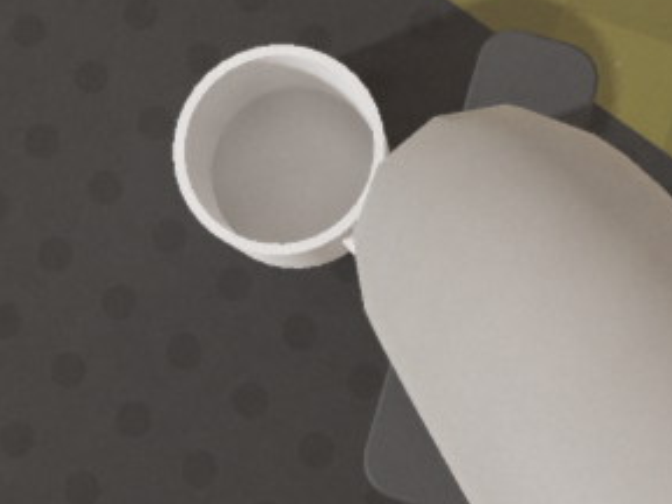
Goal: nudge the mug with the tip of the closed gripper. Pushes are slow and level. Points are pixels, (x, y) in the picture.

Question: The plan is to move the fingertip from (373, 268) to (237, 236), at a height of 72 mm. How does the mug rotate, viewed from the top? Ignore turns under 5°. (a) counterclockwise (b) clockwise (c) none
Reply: b
